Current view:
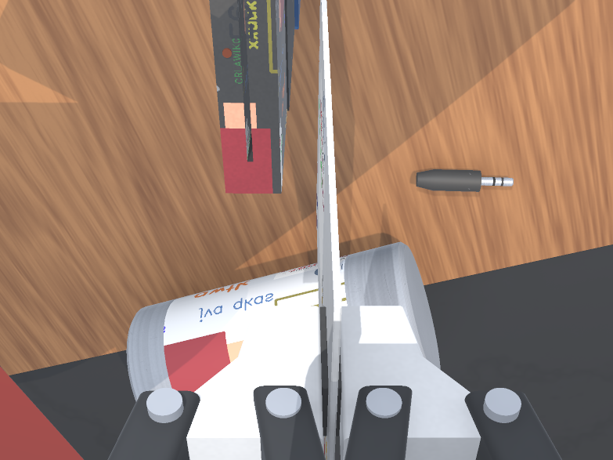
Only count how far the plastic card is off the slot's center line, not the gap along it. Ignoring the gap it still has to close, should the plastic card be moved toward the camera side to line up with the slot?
Yes
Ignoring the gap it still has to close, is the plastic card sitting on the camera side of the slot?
No
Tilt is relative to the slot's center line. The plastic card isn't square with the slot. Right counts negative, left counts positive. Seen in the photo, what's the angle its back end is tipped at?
-2°
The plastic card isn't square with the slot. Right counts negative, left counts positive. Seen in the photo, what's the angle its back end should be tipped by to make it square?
2°
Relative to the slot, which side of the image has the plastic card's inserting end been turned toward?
Left
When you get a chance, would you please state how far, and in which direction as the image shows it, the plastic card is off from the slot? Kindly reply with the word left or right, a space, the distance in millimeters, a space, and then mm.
right 17 mm
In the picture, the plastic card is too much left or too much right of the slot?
Too much right
